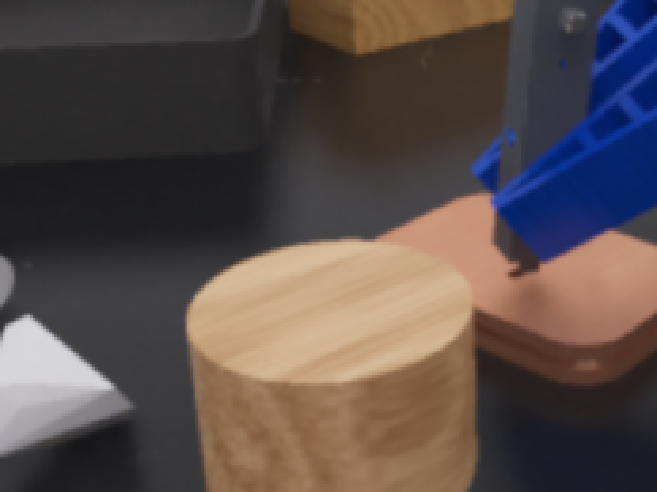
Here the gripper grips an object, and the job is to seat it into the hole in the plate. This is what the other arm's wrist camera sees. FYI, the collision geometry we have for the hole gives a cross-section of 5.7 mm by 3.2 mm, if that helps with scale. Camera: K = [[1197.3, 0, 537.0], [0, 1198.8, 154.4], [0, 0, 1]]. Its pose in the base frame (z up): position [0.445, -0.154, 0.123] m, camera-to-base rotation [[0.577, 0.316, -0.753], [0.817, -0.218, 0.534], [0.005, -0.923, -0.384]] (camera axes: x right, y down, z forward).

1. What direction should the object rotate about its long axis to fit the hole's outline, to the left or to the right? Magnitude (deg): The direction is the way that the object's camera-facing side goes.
Hard to tell from this view: somewhere between 18° right and 69° right. A closer look or another angle would help.
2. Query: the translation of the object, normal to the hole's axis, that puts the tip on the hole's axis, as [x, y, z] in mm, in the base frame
[-2.6, -0.6, 0.0]
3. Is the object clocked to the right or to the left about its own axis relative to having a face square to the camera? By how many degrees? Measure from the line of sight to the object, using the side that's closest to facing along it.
Hard to tell from this view: somewhere between 7° left and 43° right. I'd look again from closer, or from another side.
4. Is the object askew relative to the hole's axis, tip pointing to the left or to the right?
Left
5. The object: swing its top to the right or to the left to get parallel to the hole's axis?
Left
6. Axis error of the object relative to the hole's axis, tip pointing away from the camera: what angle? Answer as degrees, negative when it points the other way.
4
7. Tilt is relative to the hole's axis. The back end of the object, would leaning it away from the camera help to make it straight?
Yes
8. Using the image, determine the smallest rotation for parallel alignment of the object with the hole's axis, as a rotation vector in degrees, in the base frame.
[2, -6, 0]
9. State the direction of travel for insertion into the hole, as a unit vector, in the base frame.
[0.00, 0.00, -1.00]
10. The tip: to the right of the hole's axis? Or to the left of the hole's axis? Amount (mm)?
Right, 2.0 mm
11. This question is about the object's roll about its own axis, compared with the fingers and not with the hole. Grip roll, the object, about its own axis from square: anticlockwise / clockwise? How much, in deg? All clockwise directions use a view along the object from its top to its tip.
Hard to tell from this view: somewhere between 11° clockwise and 39° anticlockwise. I'd look again from closer, or from another side.
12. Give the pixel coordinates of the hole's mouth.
[518, 272]
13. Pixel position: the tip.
[528, 269]
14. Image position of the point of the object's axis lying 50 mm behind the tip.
[553, 36]
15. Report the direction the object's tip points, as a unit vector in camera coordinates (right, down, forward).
[-0.10, 0.89, 0.44]
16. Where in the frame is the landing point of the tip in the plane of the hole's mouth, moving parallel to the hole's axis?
[528, 276]
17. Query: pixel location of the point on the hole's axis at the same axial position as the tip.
[518, 265]
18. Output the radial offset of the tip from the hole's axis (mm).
2.7 mm
